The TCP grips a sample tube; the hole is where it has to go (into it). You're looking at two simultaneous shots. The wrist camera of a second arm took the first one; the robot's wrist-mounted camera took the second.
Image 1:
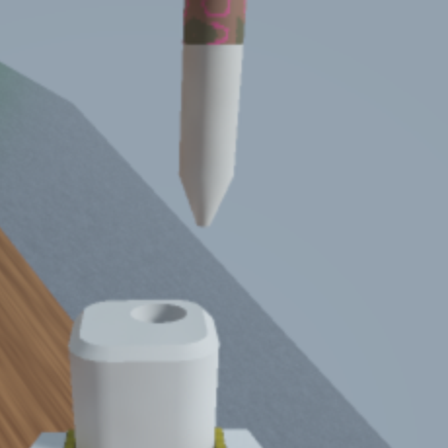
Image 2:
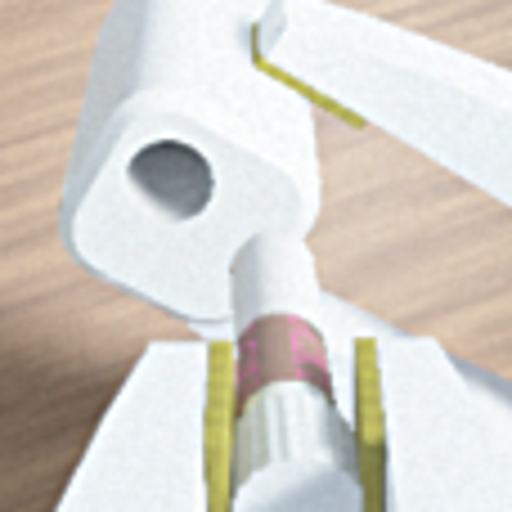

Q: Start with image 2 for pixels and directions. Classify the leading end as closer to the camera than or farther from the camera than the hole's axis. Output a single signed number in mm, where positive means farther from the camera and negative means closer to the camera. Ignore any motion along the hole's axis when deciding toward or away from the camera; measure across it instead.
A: -1.9
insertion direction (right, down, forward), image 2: [-0.02, -0.53, 0.85]

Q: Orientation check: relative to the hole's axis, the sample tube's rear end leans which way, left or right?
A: right

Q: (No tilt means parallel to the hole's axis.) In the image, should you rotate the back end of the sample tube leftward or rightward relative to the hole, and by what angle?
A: Leftward, 2°
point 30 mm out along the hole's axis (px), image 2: (159, 294)
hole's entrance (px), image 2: (169, 182)
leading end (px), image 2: (267, 237)
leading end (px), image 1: (203, 225)
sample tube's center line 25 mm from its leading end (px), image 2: (280, 345)
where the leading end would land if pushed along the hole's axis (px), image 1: (199, 329)
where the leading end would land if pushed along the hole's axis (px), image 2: (265, 171)
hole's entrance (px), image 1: (159, 313)
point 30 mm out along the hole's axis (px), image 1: (159, 147)
